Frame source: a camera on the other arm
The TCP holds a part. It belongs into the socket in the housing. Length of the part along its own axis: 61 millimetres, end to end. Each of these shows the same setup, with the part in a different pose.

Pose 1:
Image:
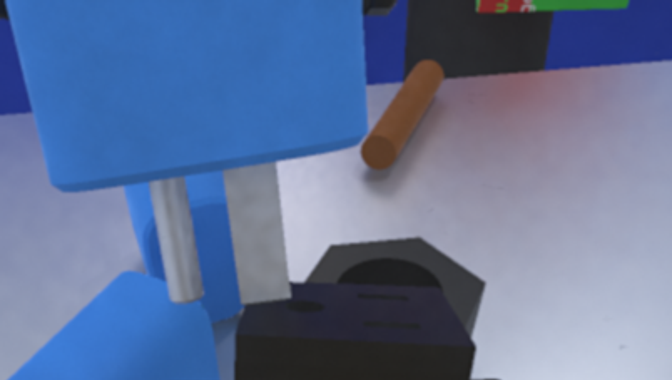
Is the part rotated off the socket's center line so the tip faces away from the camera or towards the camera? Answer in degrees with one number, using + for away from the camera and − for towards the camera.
-0.4
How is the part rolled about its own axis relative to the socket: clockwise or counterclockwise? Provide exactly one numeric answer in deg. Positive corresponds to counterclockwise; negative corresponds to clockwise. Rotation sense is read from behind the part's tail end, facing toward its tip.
3.7

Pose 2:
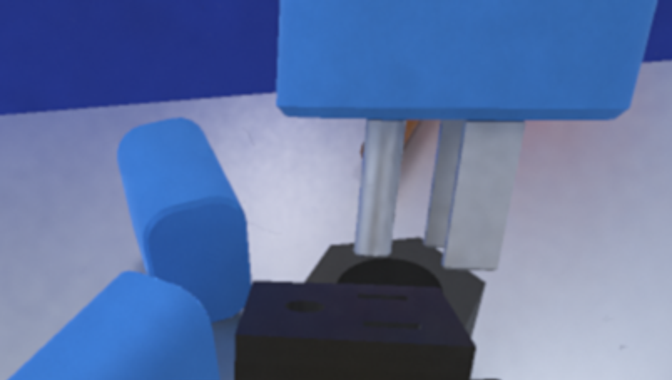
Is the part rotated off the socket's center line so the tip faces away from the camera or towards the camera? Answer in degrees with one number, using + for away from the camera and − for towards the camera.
0.0
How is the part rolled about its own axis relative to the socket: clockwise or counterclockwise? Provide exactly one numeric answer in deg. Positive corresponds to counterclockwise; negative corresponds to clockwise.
1.7

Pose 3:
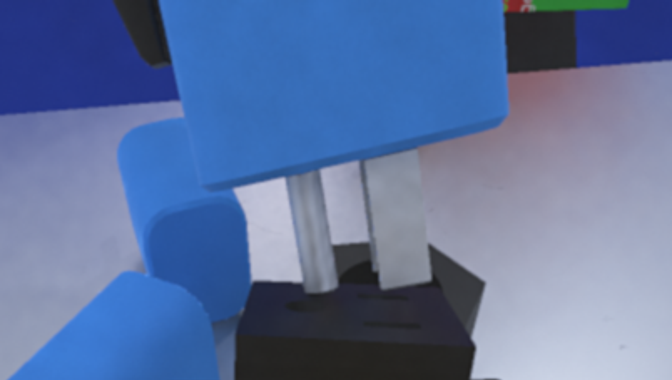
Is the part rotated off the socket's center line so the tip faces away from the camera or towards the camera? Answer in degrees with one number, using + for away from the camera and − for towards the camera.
-2.2
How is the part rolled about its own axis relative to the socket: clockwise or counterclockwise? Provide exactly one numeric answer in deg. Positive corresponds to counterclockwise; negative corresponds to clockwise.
0.0

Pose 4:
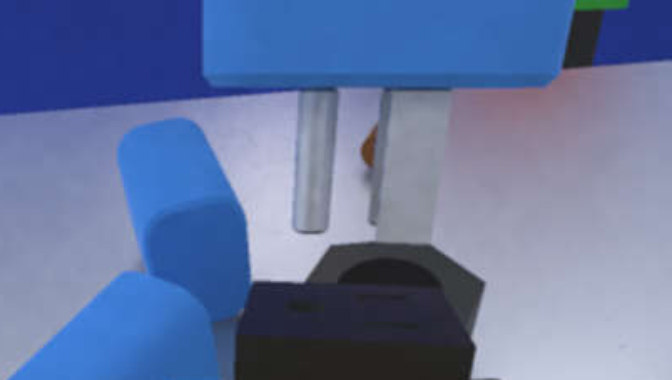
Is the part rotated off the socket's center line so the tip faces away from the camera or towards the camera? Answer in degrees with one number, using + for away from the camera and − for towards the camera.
0.0
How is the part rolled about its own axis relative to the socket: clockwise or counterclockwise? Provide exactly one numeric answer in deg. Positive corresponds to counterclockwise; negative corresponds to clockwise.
0.0

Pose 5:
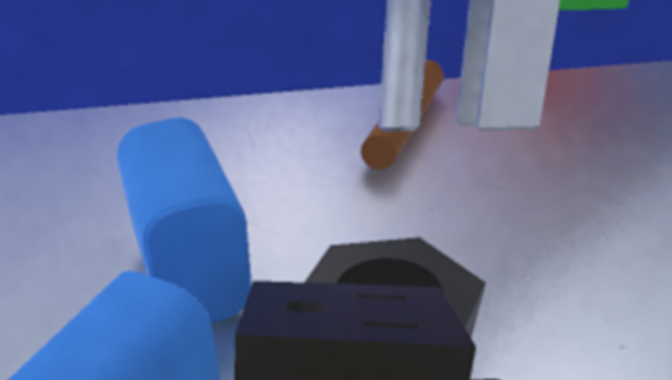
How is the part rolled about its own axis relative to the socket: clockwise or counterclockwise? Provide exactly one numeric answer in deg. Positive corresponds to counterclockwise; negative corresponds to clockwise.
-0.8

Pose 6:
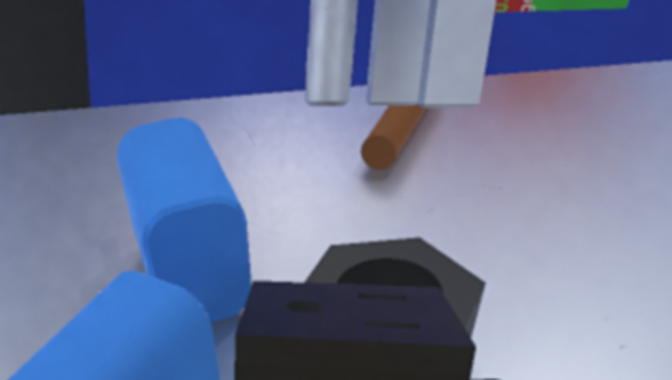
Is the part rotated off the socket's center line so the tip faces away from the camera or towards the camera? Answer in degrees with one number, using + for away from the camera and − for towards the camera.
0.0
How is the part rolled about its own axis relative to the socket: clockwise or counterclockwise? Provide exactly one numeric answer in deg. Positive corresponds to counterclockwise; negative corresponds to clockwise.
20.8

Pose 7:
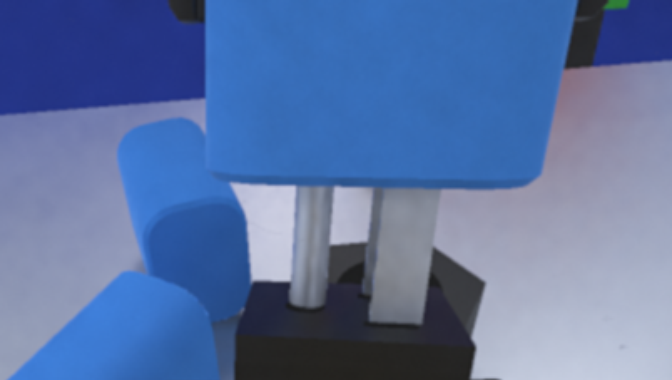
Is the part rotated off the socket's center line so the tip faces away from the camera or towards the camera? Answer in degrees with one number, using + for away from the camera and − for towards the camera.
-0.1
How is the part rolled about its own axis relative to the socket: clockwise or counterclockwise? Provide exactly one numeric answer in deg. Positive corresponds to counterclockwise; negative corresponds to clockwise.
0.0

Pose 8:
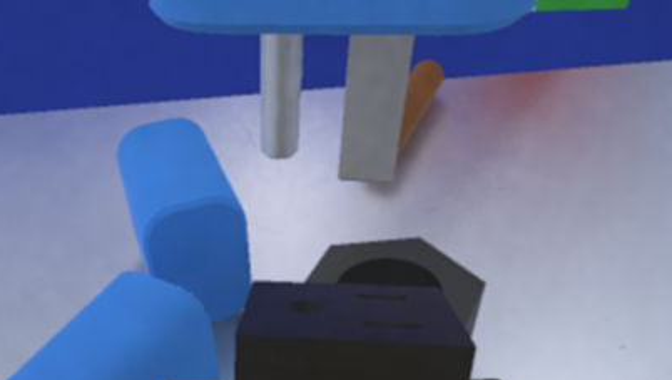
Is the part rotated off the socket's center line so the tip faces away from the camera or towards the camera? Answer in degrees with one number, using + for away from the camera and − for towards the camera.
19.4
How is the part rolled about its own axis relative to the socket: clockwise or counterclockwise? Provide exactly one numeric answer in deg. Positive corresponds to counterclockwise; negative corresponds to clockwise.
-4.4
